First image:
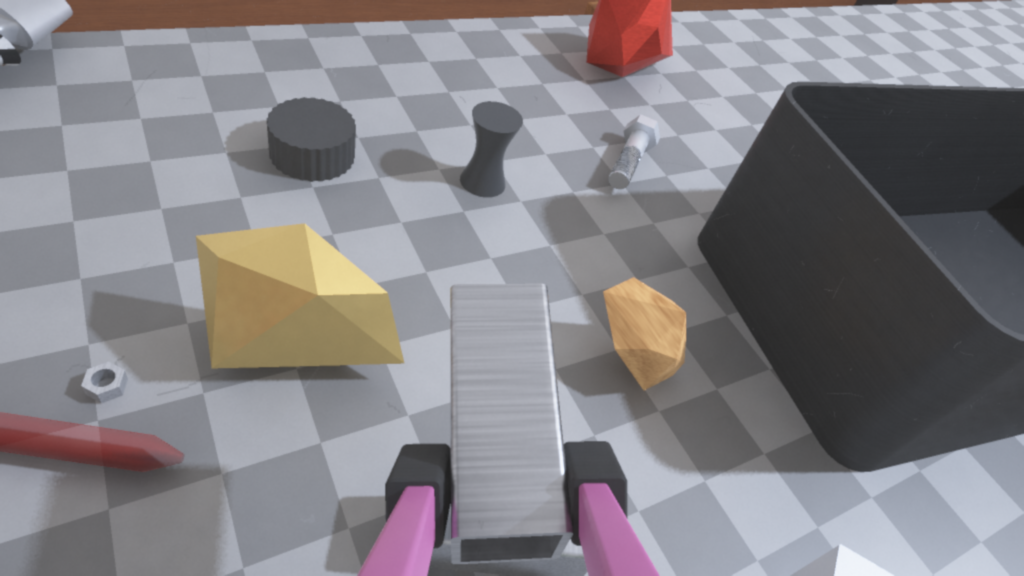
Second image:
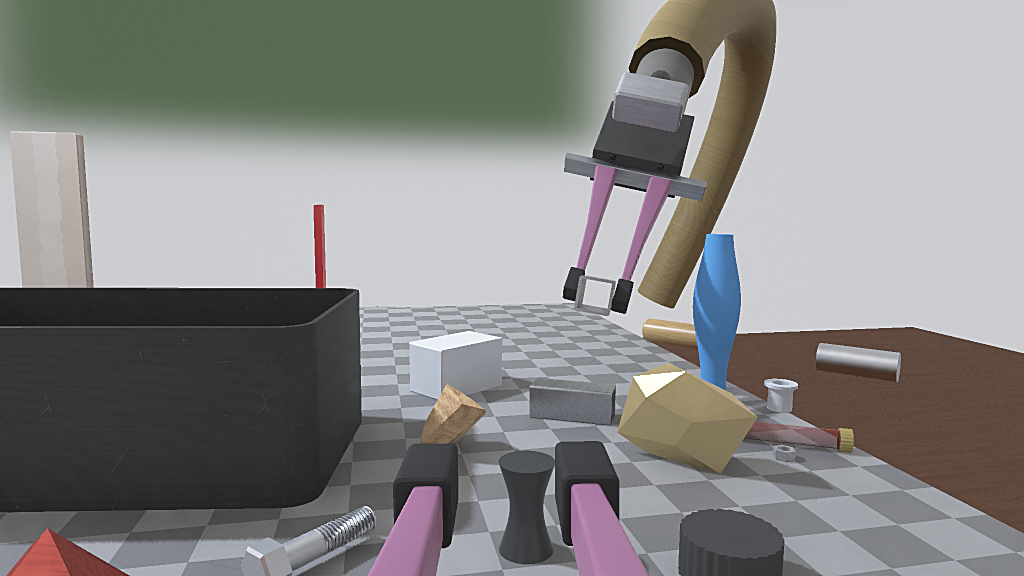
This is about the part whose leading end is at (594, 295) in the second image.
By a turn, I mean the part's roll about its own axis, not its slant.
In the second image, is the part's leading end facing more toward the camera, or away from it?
toward

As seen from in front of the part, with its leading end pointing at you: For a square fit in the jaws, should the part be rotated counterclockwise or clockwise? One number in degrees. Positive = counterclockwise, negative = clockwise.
-4

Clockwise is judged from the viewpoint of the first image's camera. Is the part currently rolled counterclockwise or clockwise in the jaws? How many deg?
clockwise, 4 deg
